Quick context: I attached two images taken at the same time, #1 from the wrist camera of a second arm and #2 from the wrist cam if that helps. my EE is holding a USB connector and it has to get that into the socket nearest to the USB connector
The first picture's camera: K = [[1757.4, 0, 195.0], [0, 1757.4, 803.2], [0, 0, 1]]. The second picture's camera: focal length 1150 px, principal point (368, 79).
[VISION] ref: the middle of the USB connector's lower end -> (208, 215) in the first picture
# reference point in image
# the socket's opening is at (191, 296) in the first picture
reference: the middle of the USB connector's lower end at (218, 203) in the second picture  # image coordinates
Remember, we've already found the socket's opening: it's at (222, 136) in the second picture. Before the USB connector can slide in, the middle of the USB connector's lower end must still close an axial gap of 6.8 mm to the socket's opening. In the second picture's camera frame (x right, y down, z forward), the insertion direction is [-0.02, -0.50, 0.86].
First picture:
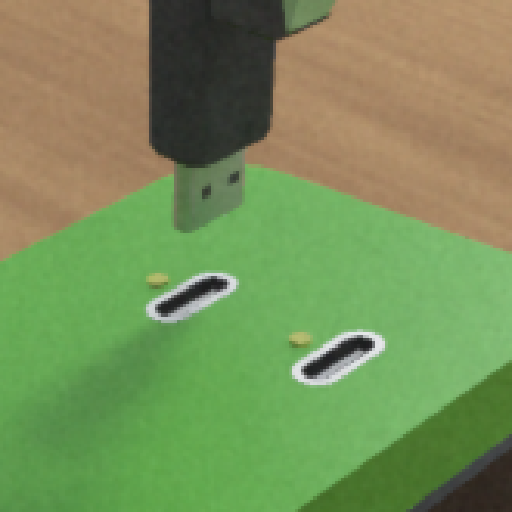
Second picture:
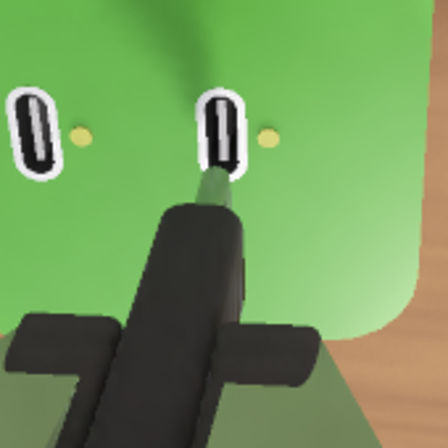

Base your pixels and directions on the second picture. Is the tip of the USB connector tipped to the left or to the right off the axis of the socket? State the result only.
Right

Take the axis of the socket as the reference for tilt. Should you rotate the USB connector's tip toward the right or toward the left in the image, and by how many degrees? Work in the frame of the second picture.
Toward the left, 4°

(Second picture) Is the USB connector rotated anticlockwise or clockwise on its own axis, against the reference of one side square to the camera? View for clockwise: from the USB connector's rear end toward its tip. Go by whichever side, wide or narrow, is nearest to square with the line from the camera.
Anticlockwise

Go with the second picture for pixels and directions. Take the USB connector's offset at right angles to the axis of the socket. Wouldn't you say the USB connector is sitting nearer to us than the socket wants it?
No

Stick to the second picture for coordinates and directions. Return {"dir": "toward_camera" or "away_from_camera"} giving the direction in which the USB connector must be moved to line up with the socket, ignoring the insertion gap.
{"dir": "toward_camera"}

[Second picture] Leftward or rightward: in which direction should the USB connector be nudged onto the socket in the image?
Leftward

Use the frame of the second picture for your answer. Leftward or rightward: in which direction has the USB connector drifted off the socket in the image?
Rightward

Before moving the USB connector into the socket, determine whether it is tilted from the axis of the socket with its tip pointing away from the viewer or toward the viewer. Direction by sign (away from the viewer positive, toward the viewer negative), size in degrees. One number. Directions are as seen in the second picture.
-1

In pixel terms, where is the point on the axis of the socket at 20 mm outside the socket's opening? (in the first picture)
(185, 77)

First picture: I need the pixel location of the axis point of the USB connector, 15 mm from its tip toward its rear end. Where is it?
(213, 47)

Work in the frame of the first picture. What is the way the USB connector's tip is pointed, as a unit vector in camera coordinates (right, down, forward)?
[-0.02, 0.69, 0.73]

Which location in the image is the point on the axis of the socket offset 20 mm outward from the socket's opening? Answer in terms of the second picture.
(198, 278)

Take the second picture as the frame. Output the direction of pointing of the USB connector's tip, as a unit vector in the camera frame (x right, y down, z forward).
[0.05, -0.51, 0.86]

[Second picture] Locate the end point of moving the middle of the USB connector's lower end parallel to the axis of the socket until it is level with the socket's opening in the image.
(225, 160)

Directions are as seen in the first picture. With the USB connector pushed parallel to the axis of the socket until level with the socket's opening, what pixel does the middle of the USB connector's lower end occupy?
(209, 285)
